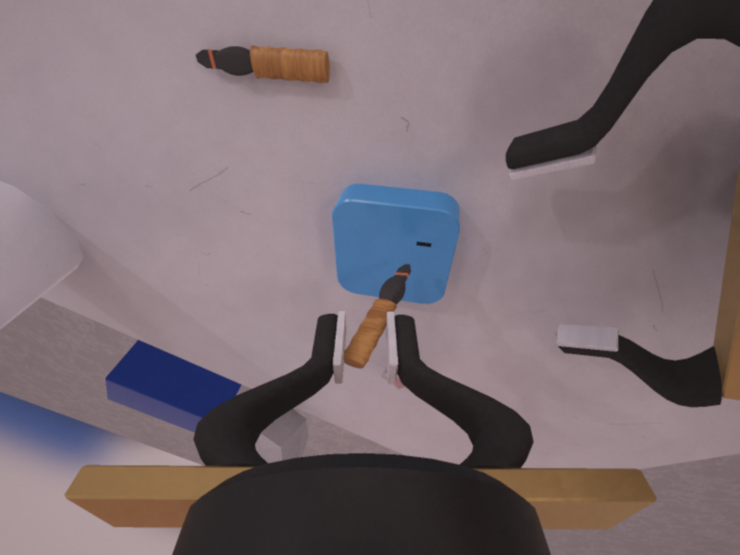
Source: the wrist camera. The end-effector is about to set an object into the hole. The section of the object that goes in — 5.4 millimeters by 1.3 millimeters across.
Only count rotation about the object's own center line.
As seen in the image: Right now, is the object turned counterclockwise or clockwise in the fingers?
Counterclockwise

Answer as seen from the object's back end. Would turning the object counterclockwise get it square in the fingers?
No

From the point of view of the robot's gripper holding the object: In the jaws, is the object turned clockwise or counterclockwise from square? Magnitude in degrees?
23° counterclockwise
